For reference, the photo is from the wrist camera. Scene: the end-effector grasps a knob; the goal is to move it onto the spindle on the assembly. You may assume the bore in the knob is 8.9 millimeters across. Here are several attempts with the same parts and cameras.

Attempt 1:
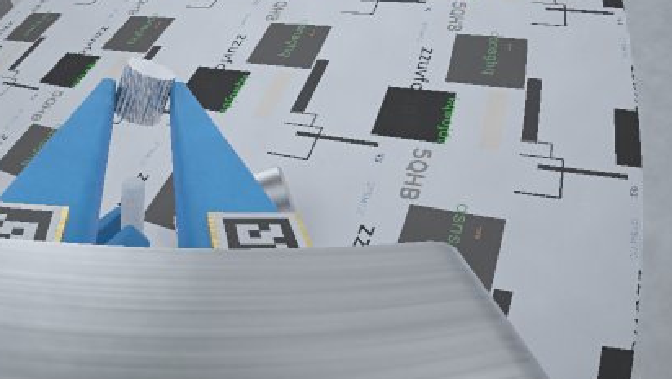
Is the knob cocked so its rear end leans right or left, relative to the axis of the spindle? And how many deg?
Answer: right, 16 deg
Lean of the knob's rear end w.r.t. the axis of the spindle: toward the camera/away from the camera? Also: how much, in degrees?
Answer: toward, 1 deg
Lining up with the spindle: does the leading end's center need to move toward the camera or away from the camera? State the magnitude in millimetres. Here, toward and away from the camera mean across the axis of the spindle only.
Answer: toward, 2 mm
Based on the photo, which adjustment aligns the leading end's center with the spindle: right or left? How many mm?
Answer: 0 mm
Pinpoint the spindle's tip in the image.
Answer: [133, 181]

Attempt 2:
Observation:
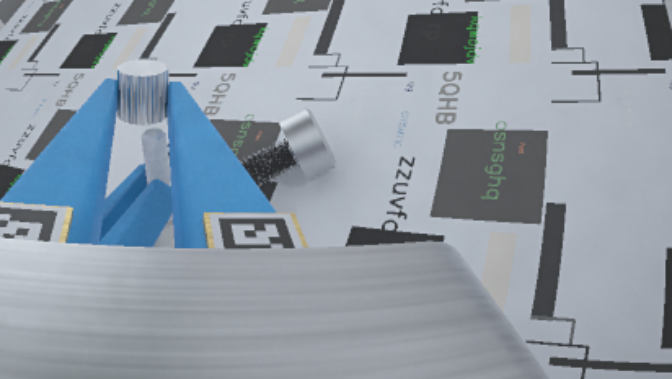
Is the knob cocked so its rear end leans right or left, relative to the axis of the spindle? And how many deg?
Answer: right, 6 deg
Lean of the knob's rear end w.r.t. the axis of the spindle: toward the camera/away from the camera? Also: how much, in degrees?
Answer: toward, 1 deg
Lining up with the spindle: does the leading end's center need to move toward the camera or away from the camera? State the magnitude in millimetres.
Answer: toward, 2 mm
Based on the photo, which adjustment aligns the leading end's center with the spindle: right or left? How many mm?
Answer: right, 3 mm
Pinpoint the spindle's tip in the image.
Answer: [153, 132]

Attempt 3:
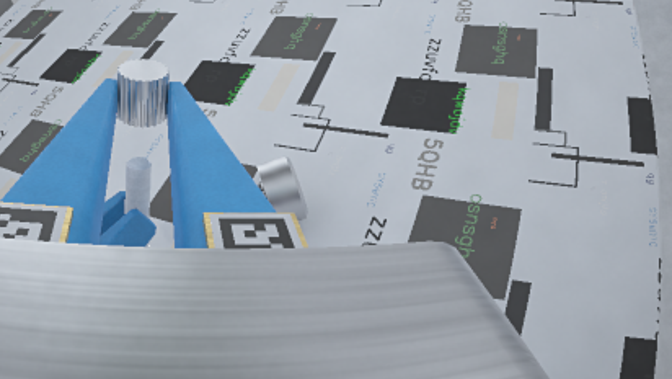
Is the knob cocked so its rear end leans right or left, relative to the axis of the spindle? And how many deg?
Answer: left, 1 deg
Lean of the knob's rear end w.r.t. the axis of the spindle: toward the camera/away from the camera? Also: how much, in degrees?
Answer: toward, 9 deg
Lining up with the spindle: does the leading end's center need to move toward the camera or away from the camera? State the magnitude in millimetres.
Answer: toward, 10 mm
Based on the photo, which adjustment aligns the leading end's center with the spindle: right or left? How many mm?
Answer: 0 mm
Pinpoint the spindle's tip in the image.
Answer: [139, 161]

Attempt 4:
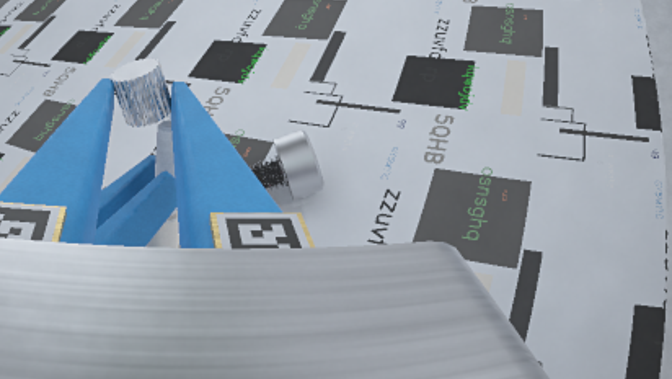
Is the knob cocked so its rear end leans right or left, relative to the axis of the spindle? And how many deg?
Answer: left, 20 deg
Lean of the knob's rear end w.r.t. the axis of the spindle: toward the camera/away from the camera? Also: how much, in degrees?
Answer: toward, 4 deg
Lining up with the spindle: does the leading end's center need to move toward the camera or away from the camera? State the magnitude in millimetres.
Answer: 0 mm
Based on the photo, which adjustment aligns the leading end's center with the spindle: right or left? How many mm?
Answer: right, 7 mm
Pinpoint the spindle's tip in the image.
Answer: [169, 123]

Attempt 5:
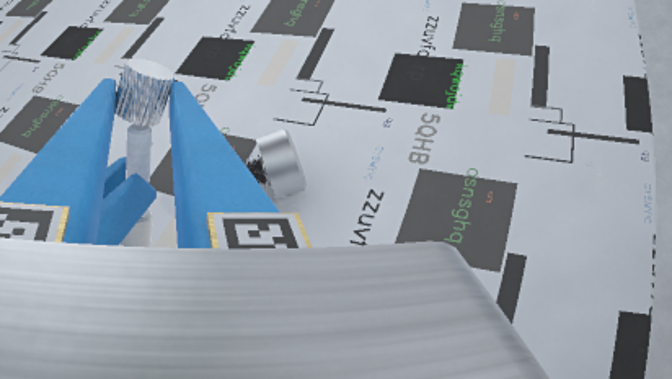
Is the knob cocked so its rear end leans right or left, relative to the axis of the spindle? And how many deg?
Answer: right, 15 deg
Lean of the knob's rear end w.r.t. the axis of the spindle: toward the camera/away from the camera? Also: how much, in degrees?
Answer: toward, 1 deg
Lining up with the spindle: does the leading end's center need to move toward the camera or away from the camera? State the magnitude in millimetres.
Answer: toward, 1 mm
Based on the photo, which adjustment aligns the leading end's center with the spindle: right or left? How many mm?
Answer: right, 1 mm
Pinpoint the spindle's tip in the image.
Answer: [139, 126]

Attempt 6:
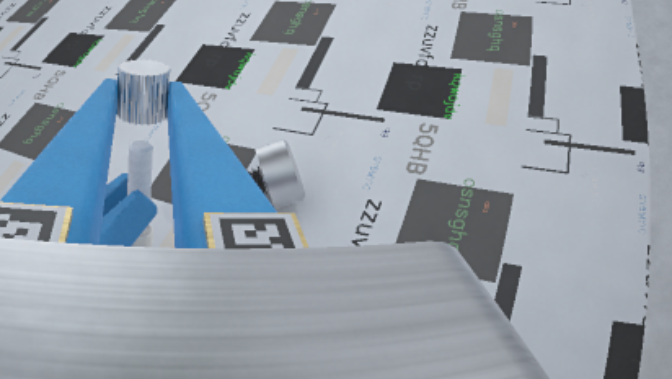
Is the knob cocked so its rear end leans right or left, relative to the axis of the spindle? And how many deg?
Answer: 0 deg
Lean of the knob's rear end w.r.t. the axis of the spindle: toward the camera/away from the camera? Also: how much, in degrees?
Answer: 0 deg
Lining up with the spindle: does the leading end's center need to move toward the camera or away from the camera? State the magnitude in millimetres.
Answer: 0 mm
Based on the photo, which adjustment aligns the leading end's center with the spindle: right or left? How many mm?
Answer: 0 mm
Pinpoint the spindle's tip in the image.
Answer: [141, 144]

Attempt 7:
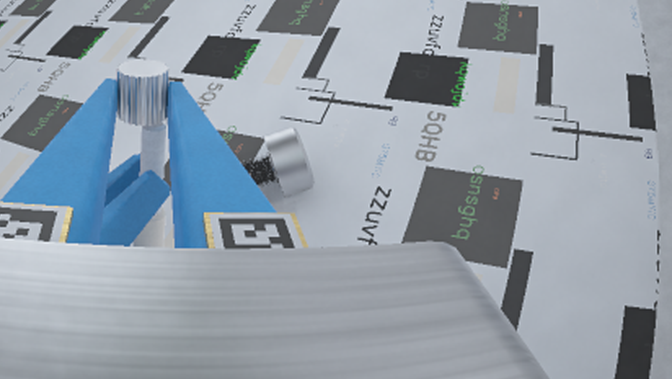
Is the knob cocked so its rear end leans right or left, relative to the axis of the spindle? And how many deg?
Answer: left, 2 deg
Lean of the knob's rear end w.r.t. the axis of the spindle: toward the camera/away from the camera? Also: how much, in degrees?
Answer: toward, 2 deg
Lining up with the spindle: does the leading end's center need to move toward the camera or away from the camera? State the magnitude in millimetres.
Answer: 0 mm
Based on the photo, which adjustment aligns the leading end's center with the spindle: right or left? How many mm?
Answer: right, 4 mm
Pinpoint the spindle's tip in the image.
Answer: [154, 123]

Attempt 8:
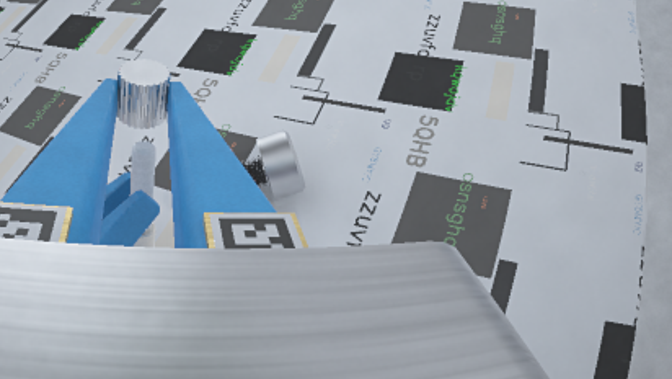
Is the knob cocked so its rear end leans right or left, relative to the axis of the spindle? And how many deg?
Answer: right, 1 deg
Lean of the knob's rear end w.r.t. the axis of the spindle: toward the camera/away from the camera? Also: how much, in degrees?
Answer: toward, 10 deg
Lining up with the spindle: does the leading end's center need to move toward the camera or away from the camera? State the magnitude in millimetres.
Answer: toward, 1 mm
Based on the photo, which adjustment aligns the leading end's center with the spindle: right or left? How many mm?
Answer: right, 1 mm
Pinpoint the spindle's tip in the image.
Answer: [144, 145]
